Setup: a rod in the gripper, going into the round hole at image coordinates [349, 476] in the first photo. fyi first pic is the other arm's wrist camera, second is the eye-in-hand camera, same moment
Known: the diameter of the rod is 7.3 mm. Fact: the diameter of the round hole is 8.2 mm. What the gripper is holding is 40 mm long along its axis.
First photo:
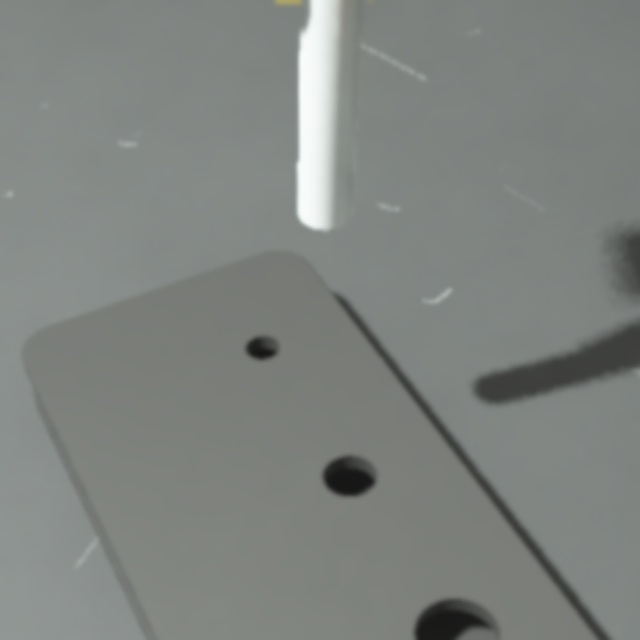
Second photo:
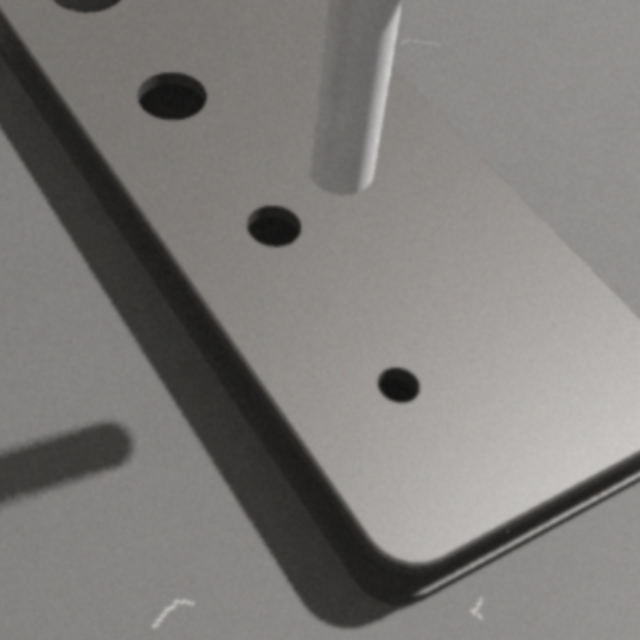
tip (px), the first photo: (325, 216)
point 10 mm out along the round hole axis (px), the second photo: (280, 180)
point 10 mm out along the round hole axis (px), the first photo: (349, 429)
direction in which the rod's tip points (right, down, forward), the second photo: [0.04, 0.65, 0.76]
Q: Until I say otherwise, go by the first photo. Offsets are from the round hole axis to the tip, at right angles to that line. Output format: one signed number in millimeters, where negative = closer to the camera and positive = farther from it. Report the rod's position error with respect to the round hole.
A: 19.4
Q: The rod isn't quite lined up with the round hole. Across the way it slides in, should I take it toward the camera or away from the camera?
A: toward
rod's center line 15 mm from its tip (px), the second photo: (353, 80)
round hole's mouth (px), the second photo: (274, 225)
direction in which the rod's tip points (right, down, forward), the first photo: [0.02, 0.60, 0.80]
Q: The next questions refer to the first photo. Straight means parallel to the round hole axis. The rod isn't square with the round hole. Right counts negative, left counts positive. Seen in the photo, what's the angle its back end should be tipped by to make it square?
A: 2°
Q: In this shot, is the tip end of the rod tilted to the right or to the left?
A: It's tilted to the left.
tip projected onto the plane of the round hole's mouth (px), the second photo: (309, 333)
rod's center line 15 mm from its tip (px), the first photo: (329, 117)
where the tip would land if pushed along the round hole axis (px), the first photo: (329, 383)
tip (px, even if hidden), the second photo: (340, 175)
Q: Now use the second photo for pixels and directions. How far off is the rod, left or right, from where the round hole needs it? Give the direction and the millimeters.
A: 7.5 mm right
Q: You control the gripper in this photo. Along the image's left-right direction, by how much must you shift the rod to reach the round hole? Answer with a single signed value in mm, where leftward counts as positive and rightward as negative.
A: +7.5 mm
